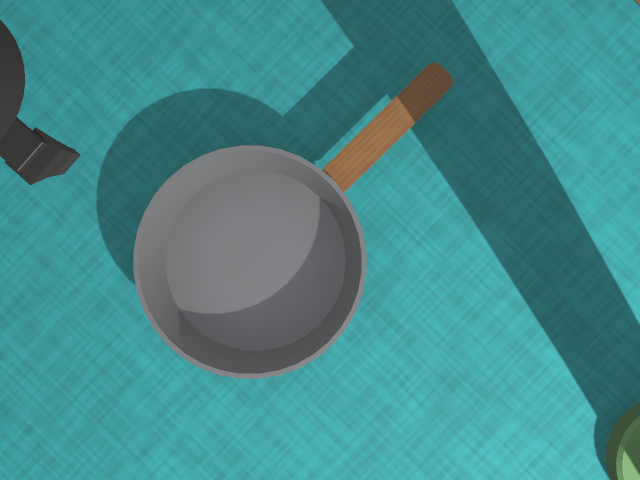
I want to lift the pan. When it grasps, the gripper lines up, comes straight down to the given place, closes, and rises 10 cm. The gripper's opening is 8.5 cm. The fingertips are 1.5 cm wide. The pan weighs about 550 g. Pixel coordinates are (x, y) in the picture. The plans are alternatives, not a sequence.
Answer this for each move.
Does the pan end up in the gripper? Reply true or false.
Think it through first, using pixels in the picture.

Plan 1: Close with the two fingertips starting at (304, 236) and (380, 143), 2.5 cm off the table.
Way in: a finger hits the pan at (390, 146).
Answer: false

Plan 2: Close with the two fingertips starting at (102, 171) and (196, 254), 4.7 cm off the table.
Way in: clear.
Between the pads: nothing. They close 0.5 cm short of it.
Answer: false
